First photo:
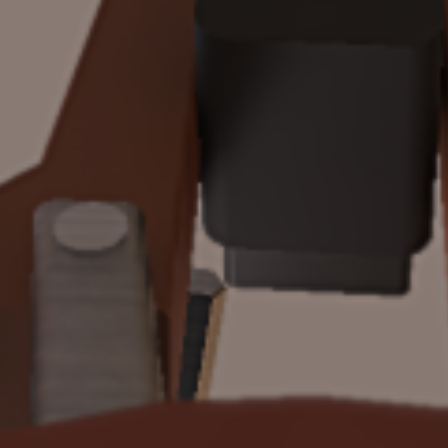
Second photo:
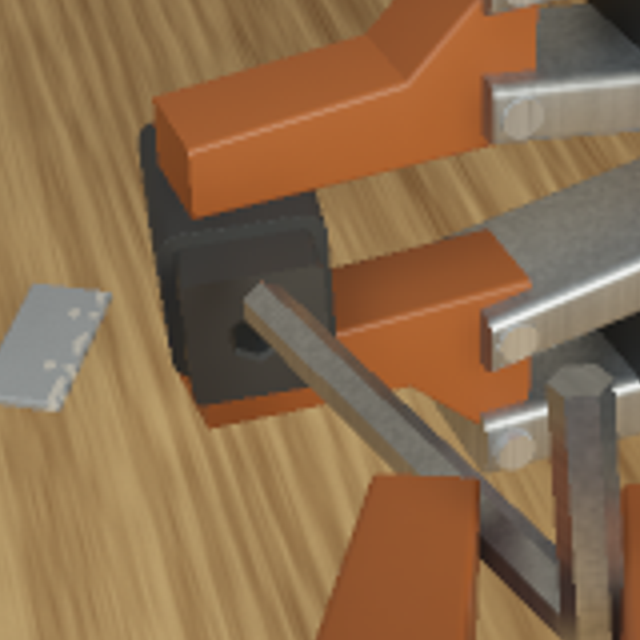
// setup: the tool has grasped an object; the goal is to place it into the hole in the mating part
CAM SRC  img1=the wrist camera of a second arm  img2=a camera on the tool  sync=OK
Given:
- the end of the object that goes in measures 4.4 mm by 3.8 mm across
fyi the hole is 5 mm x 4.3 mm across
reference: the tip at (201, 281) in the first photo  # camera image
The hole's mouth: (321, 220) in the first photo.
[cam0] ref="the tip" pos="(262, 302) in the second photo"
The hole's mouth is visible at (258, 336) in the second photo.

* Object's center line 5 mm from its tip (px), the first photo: (192, 333)
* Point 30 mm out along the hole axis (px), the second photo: (308, 553)
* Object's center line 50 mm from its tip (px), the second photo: (552, 585)
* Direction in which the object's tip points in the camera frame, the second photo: [-0.49, -0.30, 0.82]
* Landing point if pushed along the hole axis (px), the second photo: (250, 253)
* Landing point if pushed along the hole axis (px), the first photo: (198, 216)
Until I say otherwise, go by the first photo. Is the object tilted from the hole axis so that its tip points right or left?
Right
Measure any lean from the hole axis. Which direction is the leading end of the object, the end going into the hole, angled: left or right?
right
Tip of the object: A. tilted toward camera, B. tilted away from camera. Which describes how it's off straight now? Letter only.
B
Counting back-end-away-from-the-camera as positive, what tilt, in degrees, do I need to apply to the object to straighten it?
16.1 degrees
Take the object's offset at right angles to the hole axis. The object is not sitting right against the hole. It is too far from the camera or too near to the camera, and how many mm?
Too far from the camera, by 0.8 mm.
